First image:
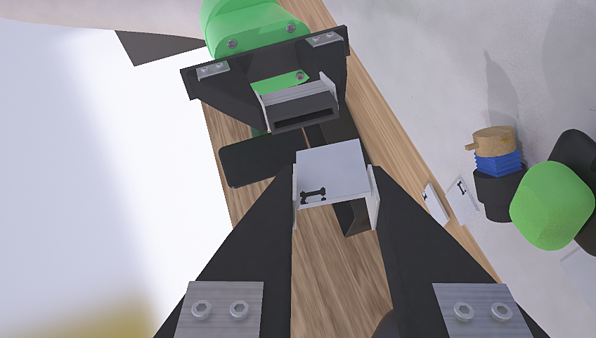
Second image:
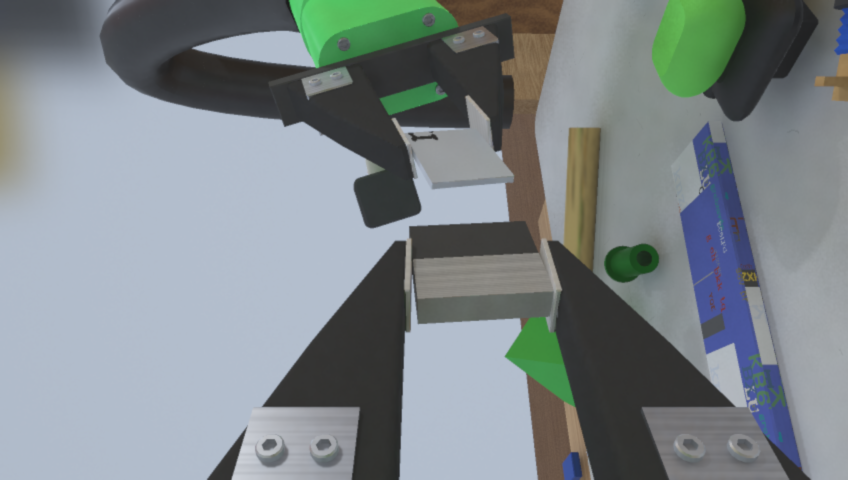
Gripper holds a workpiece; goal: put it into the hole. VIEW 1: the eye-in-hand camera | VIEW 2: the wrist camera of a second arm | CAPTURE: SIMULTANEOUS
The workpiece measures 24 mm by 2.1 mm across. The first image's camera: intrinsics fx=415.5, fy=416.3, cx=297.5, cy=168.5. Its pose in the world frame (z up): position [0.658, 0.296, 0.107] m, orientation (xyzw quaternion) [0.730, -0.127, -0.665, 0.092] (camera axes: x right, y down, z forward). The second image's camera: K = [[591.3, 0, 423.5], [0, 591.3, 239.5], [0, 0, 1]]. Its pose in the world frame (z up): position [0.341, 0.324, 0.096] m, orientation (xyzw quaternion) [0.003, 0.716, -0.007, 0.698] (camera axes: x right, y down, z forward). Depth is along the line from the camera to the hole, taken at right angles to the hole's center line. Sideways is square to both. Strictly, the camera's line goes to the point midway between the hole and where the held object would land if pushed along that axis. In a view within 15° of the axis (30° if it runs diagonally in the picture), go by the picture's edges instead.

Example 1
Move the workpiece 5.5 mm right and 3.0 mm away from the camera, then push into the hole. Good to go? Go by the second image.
No. That move goes the wrong way. Swing the workpiece's back end 10° right and 4° away from the camera, pivoting on its leading end. Twist it 3° clockwise, as seen from its back end. Move the workpiece 5.5 mm left and 3.0 mm away from the camera. Then slide it straight in.
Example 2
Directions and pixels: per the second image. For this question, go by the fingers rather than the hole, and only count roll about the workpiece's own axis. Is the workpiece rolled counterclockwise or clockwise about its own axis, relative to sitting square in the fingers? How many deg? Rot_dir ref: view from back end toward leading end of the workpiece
Counterclockwise, 15°
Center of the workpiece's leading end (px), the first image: (327, 146)
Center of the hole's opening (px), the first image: (304, 118)
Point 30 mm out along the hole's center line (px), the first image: (321, 154)
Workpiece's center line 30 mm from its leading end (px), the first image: (333, 196)
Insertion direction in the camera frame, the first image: [-0.18, -0.51, 0.84]
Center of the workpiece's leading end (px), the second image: (473, 182)
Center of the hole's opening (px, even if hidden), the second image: (466, 235)
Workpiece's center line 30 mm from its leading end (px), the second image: (441, 136)
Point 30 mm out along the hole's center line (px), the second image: (452, 178)
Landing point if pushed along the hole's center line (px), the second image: (485, 219)
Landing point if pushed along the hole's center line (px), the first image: (316, 125)
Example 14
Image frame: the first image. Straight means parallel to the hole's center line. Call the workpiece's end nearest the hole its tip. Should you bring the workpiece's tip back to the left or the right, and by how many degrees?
The left, 11°
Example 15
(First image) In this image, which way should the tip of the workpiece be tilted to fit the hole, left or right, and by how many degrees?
Left, 11 degrees
